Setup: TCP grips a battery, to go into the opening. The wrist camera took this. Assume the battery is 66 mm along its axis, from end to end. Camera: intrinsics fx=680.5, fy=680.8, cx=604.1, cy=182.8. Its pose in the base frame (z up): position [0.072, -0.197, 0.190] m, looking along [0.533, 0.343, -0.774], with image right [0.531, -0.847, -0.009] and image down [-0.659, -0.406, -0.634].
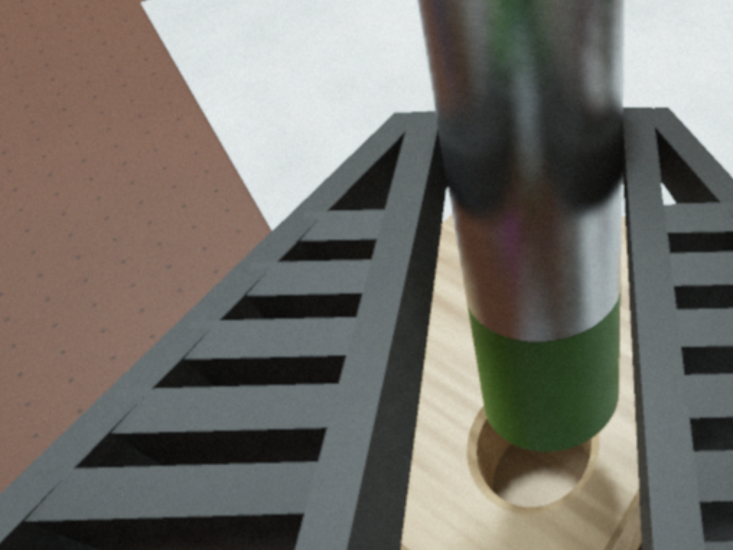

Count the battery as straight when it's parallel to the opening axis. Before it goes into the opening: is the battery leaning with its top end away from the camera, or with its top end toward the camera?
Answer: away
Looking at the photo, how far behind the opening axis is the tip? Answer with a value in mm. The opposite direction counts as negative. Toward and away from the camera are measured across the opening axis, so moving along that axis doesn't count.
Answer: -2.2
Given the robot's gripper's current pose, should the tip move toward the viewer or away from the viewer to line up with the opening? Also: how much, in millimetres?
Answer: 2.2 mm away
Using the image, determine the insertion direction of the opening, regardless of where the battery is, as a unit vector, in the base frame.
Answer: [0.00, 0.00, -1.00]
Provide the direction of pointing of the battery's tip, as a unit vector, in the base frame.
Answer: [-0.24, -0.14, -0.96]
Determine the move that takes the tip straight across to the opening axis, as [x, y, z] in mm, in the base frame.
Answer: [-1.5, 4.4, 0.0]
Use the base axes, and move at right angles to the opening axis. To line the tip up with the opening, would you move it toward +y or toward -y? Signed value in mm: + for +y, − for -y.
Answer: +4.4
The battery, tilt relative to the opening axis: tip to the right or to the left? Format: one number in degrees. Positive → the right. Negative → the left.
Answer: -4.6
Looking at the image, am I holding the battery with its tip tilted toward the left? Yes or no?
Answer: Yes
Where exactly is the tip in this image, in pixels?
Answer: (551, 393)
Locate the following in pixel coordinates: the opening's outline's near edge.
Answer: (545, 502)
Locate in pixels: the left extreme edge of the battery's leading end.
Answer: (483, 407)
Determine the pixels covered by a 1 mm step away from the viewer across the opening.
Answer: 6.2
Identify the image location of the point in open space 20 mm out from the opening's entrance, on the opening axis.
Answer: (520, 393)
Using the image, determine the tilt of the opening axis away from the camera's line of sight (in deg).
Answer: 19.5
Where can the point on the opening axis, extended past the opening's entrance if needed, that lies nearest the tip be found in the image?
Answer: (518, 385)
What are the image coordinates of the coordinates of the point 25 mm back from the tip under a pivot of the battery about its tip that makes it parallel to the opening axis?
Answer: (535, 299)
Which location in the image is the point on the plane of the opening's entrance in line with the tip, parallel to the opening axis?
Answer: (561, 448)
